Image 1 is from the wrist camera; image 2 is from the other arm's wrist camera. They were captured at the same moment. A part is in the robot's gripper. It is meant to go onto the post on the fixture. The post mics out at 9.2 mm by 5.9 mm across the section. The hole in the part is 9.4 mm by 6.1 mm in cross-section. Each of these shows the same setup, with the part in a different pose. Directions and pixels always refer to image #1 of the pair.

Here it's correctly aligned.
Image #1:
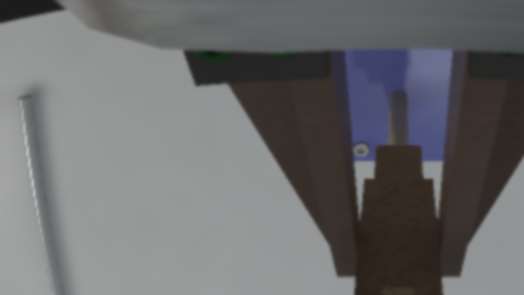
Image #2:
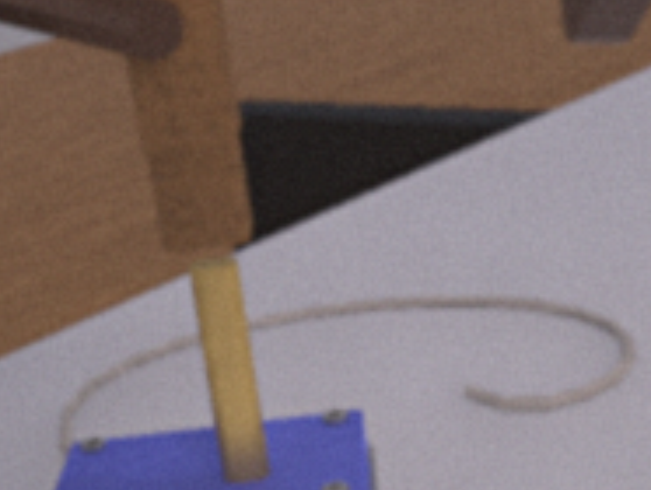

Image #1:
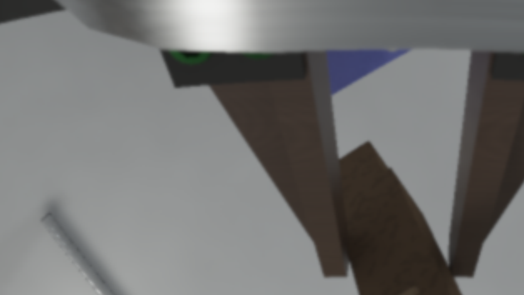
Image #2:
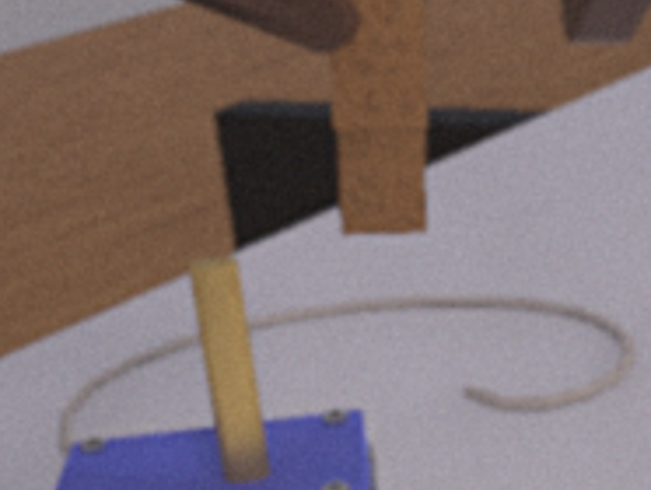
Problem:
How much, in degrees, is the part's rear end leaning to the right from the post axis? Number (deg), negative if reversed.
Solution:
10.6
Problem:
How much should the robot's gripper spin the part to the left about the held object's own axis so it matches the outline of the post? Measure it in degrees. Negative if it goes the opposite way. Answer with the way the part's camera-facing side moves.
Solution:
1.0
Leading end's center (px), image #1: (364, 172)

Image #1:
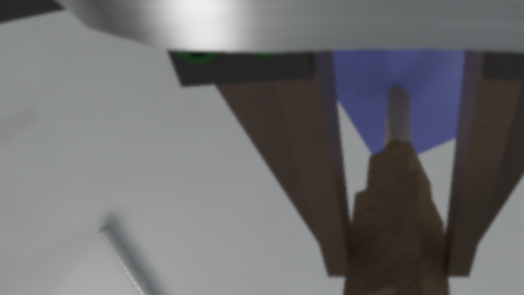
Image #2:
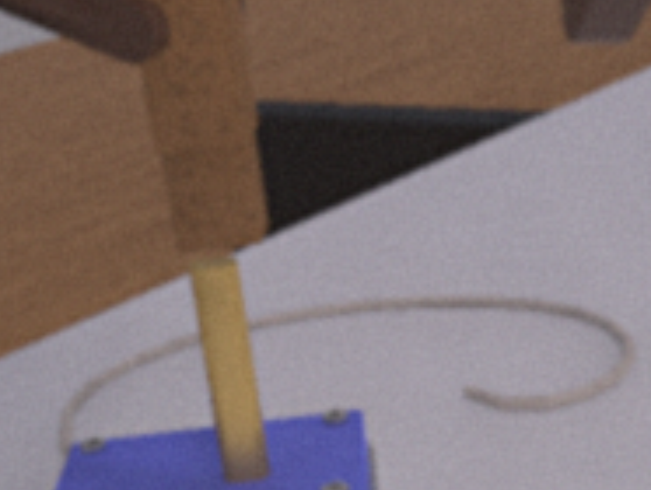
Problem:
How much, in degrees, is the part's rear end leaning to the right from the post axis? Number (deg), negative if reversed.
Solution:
-0.2
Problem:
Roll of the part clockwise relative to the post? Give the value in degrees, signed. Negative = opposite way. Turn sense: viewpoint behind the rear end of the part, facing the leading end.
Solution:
3.4
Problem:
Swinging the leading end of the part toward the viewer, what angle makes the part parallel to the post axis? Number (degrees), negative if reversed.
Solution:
-0.2
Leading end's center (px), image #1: (400, 170)

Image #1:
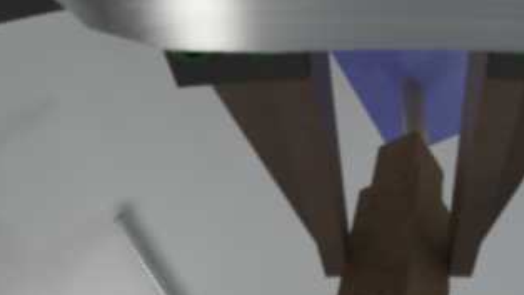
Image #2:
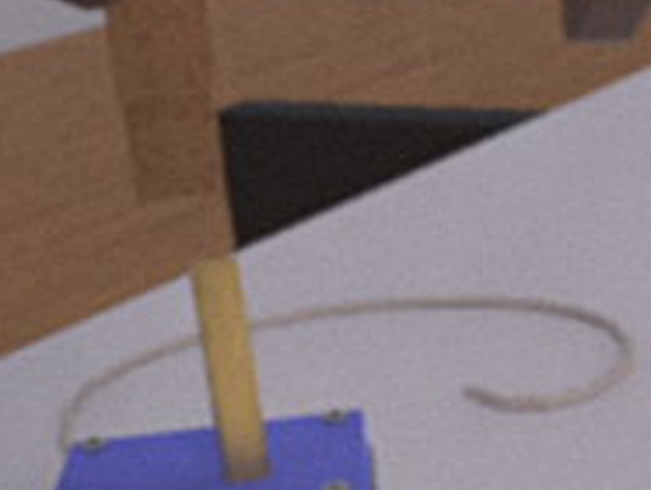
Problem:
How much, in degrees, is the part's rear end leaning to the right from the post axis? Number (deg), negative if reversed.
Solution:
-4.9
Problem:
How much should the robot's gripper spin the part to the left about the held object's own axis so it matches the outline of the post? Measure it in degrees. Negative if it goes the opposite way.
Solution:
-2.6
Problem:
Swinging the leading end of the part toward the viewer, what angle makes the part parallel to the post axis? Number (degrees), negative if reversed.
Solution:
-4.8
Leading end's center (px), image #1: (411, 160)

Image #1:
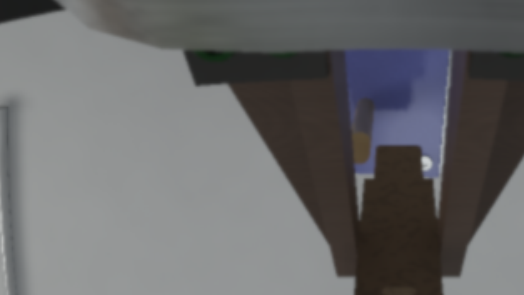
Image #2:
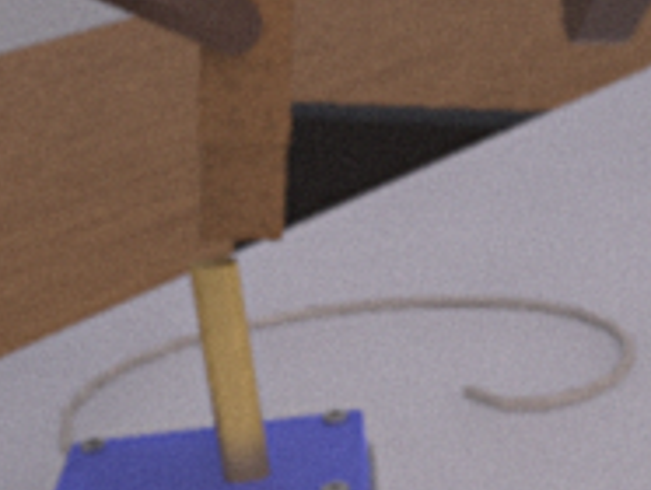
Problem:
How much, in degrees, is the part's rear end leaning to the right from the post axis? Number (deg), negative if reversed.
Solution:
-0.1
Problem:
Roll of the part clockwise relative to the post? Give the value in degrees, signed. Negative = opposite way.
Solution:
-3.3
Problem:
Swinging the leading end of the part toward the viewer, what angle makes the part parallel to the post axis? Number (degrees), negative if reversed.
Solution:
-9.6
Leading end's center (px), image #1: (398, 170)

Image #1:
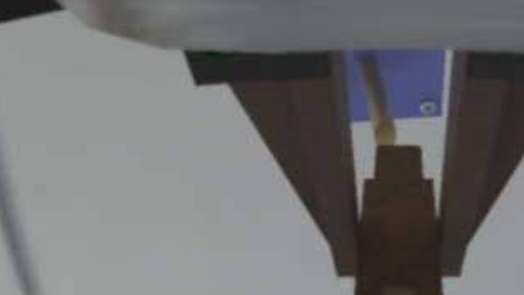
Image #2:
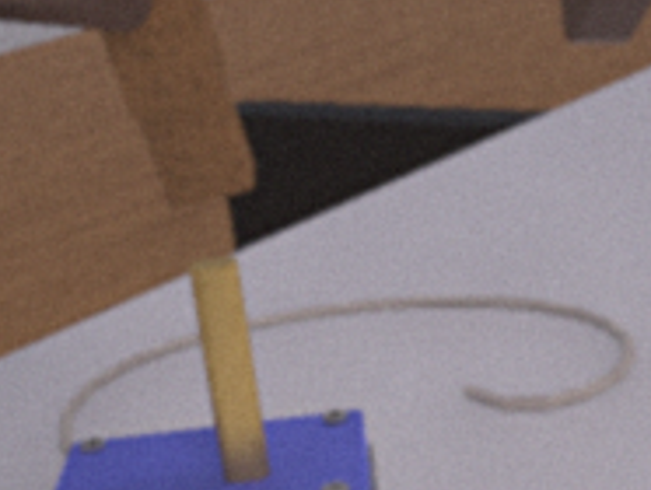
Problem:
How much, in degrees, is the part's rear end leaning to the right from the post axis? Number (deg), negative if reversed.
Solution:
-6.8
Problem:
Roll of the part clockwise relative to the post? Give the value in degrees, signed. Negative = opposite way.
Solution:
0.0
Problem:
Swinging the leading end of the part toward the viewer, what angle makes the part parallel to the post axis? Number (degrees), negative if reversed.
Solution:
10.1
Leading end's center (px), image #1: (398, 170)
